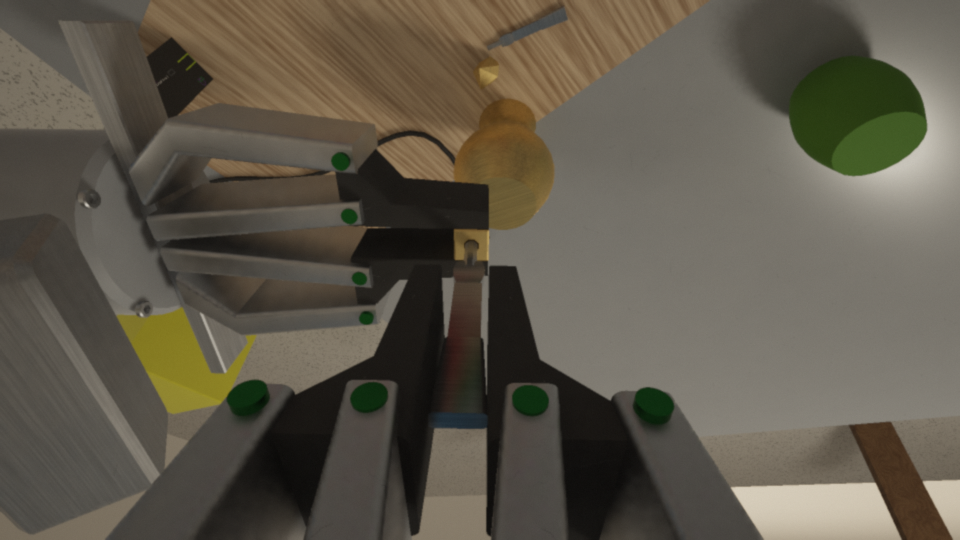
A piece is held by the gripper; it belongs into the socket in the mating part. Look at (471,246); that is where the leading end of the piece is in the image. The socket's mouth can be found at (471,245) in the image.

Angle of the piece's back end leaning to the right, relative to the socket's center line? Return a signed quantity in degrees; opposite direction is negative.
0
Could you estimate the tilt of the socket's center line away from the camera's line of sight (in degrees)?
28
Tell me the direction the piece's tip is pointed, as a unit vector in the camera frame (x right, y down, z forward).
[0.02, -0.51, 0.86]
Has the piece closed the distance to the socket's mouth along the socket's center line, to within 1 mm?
yes
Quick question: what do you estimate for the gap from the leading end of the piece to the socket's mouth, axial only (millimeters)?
0
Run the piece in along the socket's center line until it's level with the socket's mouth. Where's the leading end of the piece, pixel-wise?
(471,245)
